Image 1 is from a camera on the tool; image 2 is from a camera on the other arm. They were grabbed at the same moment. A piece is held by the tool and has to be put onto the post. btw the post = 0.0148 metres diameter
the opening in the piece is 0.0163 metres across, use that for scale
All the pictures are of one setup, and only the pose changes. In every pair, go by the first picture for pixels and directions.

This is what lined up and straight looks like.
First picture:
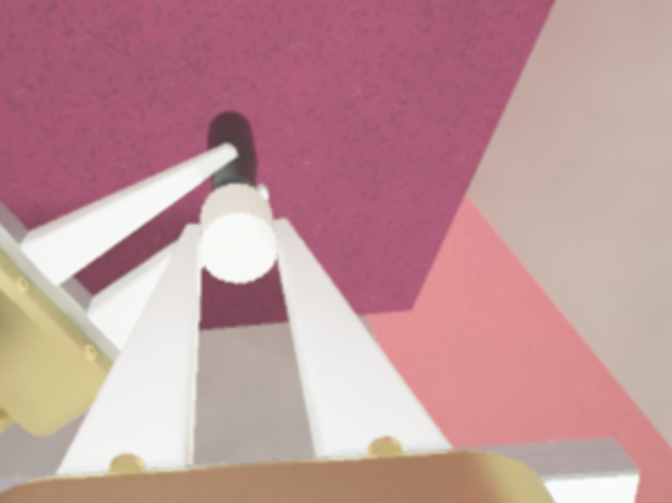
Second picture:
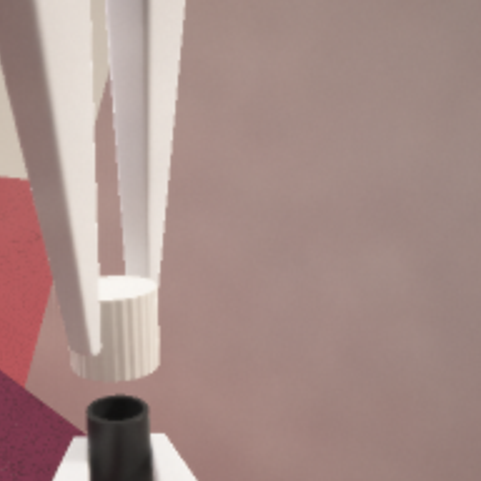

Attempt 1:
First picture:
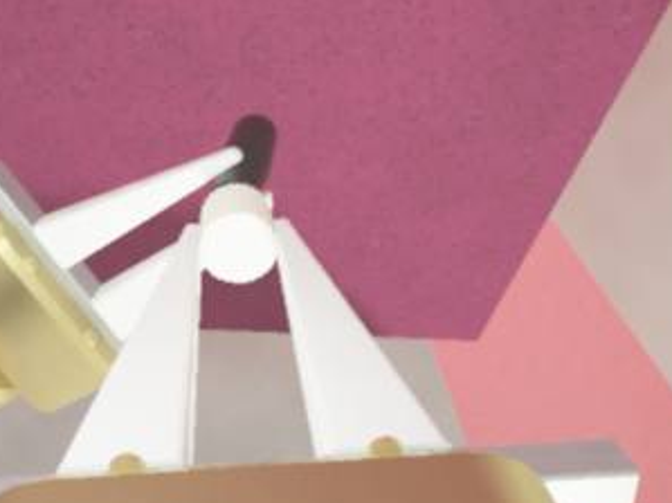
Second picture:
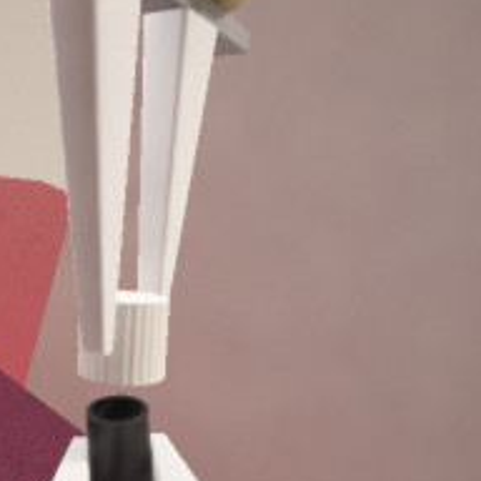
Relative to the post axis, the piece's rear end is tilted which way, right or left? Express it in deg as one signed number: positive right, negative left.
+10

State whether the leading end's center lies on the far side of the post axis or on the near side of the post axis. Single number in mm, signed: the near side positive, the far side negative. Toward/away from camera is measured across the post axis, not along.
+0.7
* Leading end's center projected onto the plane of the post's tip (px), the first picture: (239, 203)

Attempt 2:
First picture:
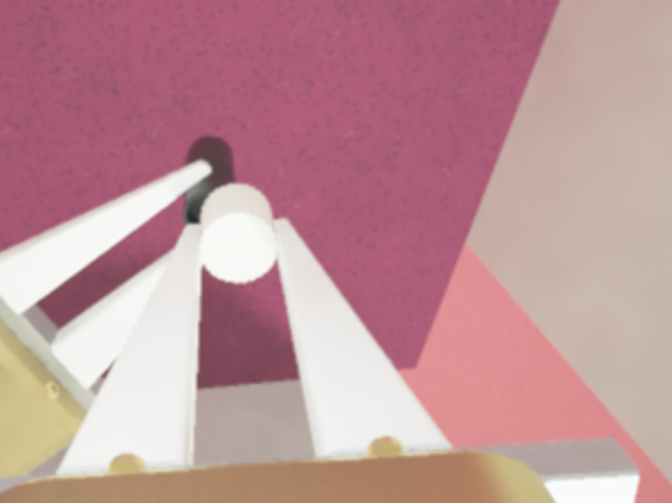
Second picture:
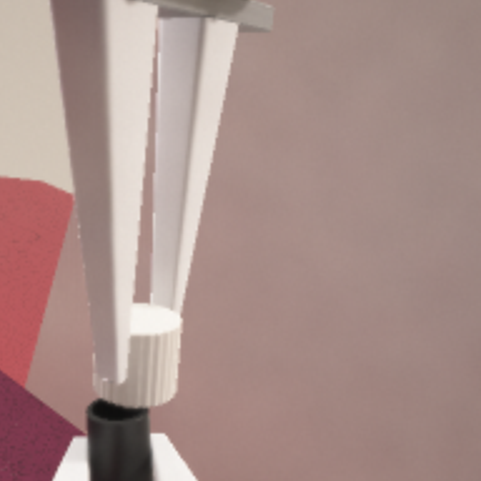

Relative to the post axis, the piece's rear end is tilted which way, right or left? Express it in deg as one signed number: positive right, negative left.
0

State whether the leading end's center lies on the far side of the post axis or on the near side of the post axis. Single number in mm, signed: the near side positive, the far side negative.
+0.5
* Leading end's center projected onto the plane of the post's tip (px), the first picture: (236, 212)
